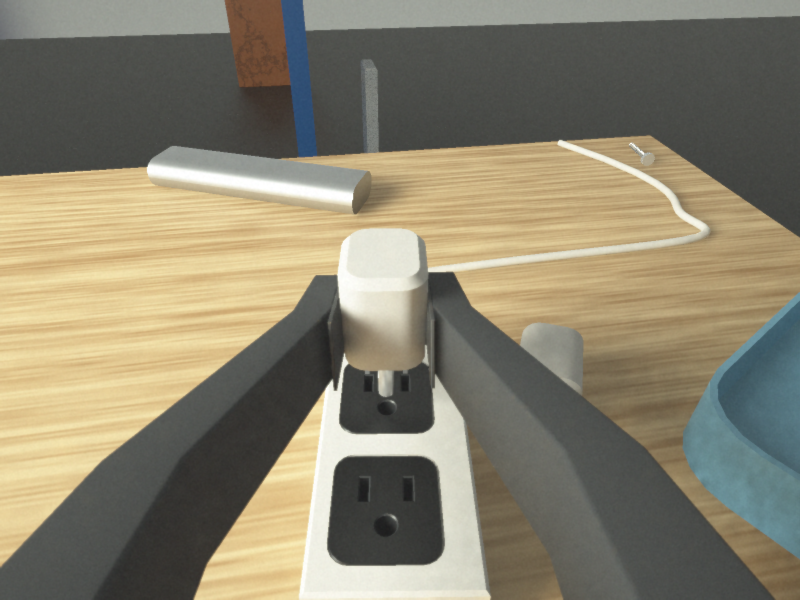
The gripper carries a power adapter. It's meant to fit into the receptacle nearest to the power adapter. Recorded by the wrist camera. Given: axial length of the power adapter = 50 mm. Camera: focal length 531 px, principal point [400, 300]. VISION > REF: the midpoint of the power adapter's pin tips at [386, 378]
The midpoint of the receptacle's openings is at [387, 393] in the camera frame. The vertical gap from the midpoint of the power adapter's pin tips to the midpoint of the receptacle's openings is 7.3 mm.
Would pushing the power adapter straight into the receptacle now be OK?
Yes. It's lined up and straight, so push it straight in.
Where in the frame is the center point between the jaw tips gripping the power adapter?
[385, 302]
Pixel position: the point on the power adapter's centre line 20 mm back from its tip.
[385, 333]
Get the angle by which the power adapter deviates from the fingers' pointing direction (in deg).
74°
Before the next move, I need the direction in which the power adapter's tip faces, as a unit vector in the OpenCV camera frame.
[0.00, 0.79, 0.61]
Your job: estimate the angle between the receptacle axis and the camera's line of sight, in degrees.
42°
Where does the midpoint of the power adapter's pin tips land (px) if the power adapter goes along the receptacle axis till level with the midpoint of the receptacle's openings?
[386, 393]
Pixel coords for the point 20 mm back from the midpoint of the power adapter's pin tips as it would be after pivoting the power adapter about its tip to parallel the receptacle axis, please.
[385, 333]
